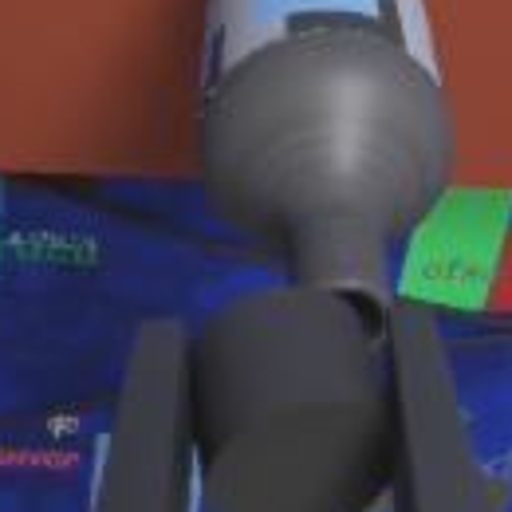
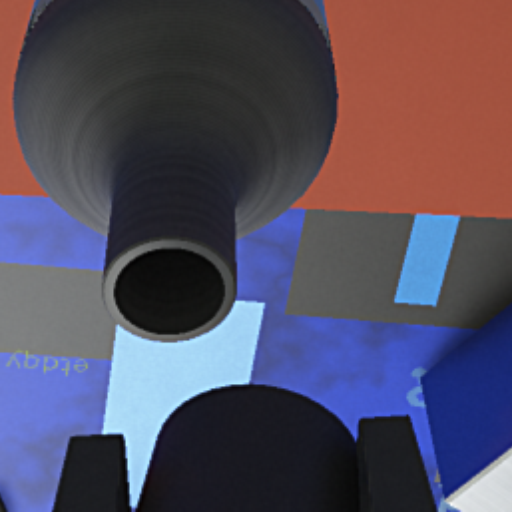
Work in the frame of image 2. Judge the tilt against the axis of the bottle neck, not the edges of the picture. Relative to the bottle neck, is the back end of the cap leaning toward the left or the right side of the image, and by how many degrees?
Toward the left side, 10 degrees
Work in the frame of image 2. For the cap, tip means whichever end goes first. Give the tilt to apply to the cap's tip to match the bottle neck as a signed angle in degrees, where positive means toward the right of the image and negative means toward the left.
-10°
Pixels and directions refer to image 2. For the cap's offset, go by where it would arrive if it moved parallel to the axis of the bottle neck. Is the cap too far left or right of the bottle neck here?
right
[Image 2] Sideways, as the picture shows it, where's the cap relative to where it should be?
Too far right
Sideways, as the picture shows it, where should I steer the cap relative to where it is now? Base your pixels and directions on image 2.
Further left
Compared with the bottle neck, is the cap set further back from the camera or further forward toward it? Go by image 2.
Further back
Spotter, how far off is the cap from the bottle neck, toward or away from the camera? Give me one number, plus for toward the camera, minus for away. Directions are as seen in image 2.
-8 mm
